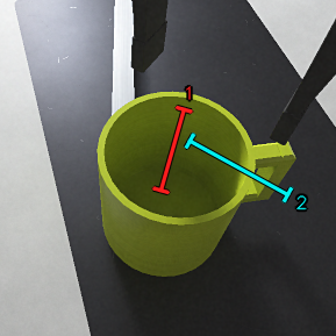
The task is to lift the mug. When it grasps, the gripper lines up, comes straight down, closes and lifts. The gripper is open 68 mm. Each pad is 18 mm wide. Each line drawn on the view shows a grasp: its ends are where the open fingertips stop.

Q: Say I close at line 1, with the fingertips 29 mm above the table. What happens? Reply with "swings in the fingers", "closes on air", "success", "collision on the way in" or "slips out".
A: success
